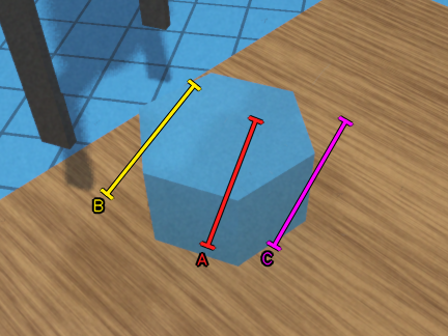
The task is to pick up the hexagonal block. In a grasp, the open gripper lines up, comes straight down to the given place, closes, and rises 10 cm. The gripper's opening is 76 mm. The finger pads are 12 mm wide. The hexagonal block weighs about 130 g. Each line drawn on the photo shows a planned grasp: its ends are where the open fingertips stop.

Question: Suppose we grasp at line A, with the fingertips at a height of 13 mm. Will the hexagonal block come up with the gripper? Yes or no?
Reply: Yes
